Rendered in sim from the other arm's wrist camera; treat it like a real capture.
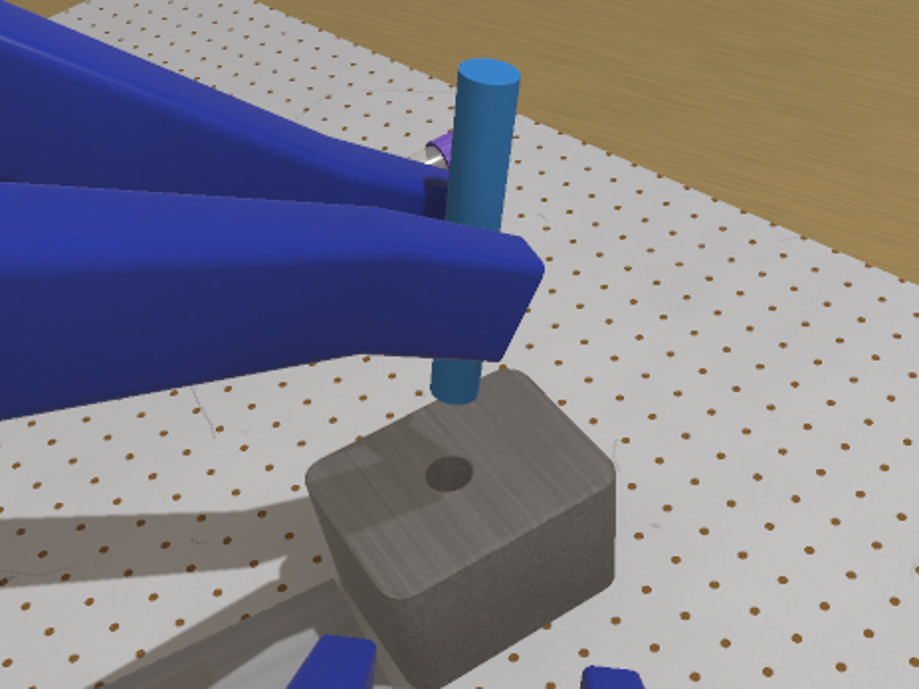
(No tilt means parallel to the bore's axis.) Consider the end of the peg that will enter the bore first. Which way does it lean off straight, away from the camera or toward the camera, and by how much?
Toward the camera, 4°
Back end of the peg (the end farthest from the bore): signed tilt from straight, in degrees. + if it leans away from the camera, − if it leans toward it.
4°
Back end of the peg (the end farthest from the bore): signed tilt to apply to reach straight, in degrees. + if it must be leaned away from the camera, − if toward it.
-4°
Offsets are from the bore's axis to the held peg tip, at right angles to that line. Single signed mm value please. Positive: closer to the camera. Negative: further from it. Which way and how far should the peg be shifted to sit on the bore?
1.1
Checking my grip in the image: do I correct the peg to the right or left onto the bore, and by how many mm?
Left, 3.2 mm
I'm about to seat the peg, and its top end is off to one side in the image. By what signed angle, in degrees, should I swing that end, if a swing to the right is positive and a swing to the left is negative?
-13°
